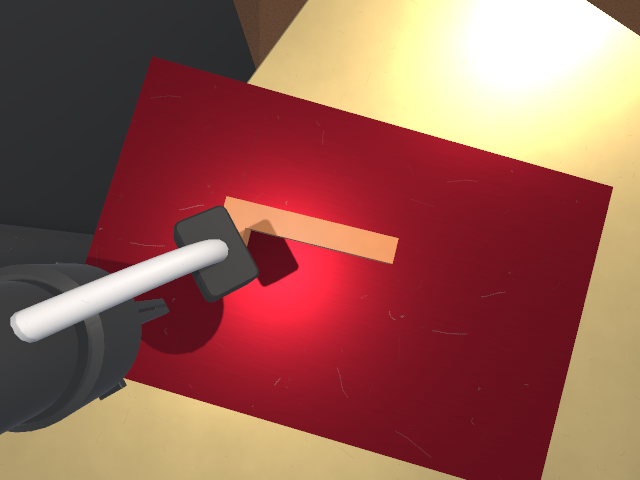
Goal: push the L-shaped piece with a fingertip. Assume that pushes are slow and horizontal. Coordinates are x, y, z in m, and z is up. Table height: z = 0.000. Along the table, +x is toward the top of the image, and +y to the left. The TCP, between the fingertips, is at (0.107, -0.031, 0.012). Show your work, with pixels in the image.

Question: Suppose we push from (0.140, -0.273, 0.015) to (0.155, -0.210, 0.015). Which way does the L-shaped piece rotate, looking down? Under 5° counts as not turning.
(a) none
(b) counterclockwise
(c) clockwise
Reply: Center of mass: (288, 237)
Path: (421, 270) to (354, 254)
Looking along the push, its line passes 0.001 m left of the center of mass.
That leaves almost no lever to turn it.
Answer: a
